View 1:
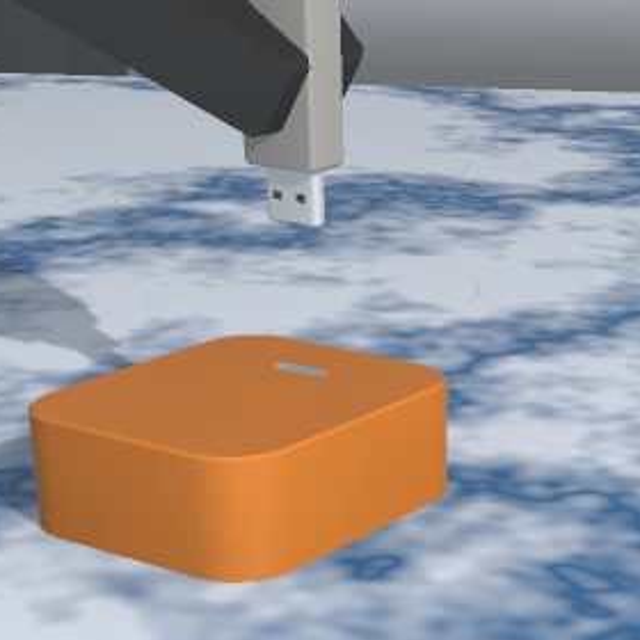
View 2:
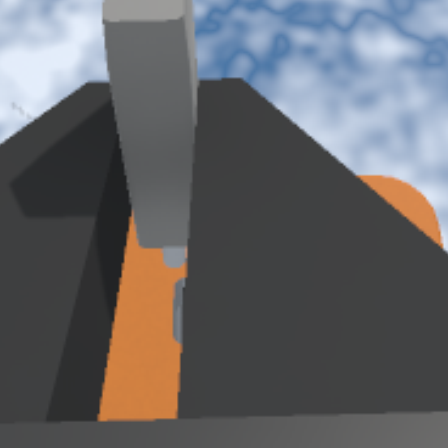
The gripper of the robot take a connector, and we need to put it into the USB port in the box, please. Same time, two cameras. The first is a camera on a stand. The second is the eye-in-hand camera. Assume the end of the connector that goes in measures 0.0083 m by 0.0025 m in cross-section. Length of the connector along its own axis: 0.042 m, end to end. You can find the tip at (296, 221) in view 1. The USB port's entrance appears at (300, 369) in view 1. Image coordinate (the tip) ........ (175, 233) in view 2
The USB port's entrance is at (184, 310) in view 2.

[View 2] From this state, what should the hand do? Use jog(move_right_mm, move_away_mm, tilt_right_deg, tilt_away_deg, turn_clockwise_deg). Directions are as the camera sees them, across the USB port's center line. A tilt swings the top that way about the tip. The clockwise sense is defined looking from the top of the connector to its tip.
jog(0.0, -0.1, 0, 0, 0)
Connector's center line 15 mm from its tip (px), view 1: (291, 98)
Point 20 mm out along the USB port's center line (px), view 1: (295, 214)
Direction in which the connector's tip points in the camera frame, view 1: [-0.02, 0.91, 0.40]
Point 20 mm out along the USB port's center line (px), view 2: (175, 230)
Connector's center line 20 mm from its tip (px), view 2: (163, 130)
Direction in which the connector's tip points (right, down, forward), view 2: [0.02, 0.68, 0.73]
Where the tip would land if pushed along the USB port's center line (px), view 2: (184, 309)
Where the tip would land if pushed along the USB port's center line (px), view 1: (301, 369)
